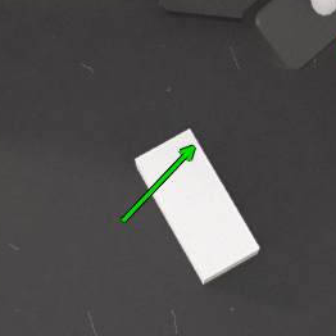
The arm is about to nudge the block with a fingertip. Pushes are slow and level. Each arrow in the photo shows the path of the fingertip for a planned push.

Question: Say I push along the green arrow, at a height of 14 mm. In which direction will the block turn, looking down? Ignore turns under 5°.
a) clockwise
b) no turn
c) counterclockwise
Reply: a
